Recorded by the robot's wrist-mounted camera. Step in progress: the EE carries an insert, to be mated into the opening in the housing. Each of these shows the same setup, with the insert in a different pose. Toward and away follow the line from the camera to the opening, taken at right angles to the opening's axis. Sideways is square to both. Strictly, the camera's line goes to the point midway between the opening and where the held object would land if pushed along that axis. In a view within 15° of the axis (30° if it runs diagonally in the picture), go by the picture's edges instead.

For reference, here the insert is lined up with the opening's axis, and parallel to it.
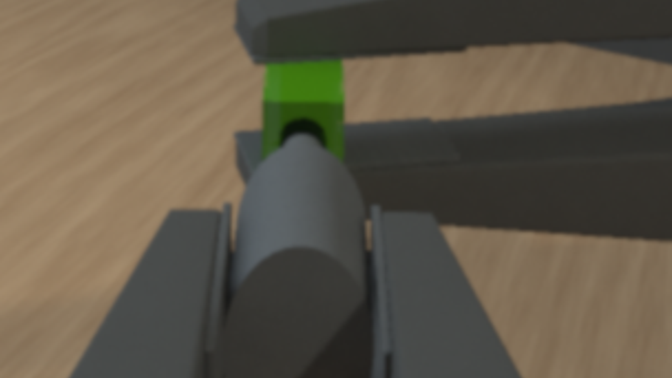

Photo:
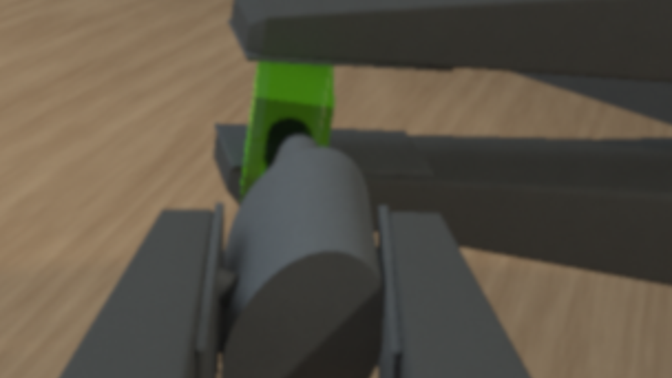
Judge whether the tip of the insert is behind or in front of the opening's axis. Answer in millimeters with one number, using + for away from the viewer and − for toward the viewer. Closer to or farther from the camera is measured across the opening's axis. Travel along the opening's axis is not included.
-2
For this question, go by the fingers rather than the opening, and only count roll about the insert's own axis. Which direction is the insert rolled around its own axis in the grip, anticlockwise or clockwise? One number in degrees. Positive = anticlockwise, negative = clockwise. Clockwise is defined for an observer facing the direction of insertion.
-21
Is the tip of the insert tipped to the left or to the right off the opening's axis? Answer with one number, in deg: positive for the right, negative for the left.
-2
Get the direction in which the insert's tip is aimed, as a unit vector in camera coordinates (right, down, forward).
[-0.07, -0.39, 0.92]

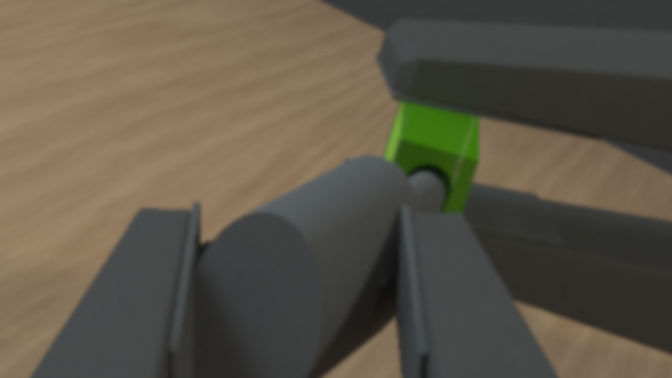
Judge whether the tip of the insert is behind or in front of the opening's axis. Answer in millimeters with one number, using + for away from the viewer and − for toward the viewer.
0
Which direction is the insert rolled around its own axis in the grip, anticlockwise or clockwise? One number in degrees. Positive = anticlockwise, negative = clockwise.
-15
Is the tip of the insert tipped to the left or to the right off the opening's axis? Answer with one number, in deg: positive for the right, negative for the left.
22
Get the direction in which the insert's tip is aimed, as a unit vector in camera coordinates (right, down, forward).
[0.43, -0.20, 0.88]

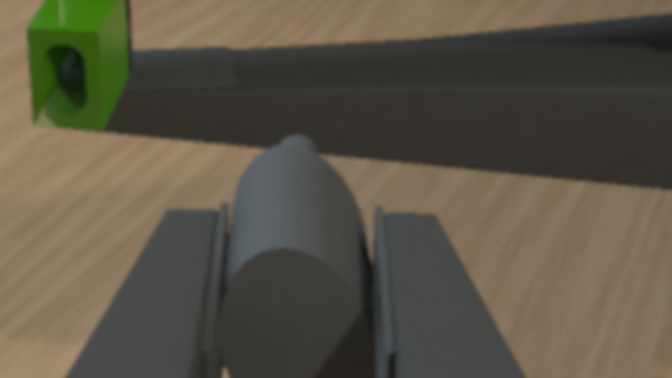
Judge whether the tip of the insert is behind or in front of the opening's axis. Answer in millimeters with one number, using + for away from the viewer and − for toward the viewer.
-14
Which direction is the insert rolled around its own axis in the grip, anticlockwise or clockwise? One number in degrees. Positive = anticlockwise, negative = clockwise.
14
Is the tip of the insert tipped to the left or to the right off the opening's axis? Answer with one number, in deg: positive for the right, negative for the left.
-3
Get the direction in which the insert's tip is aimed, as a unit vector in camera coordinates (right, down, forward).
[-0.03, -0.39, 0.92]

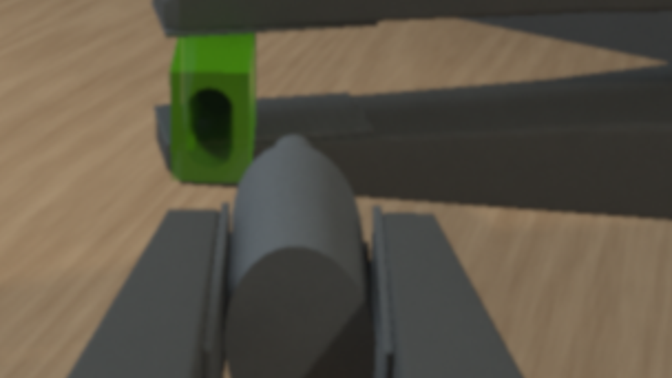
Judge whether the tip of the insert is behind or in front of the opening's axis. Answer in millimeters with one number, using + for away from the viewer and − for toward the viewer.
0
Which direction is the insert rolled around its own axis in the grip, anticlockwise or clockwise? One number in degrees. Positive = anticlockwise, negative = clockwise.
7
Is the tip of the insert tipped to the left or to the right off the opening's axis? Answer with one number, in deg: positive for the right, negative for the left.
-1
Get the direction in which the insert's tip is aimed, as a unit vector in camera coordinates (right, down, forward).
[-0.05, -0.38, 0.92]

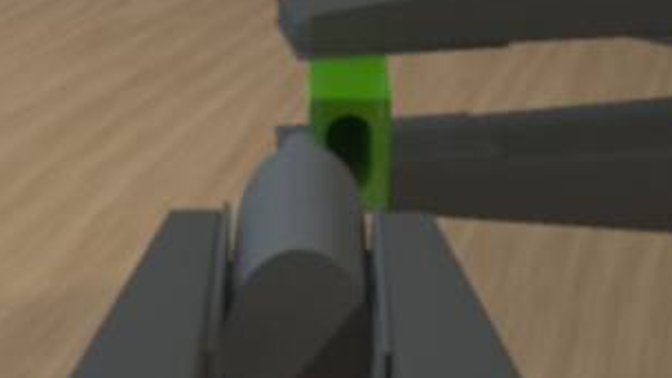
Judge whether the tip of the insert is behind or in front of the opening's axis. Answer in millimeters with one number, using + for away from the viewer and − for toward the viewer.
0
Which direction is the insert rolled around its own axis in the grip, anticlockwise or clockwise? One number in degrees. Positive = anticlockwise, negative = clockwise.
0
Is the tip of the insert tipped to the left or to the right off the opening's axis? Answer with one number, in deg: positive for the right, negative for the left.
0
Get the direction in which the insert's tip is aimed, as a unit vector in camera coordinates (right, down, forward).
[-0.02, -0.40, 0.92]
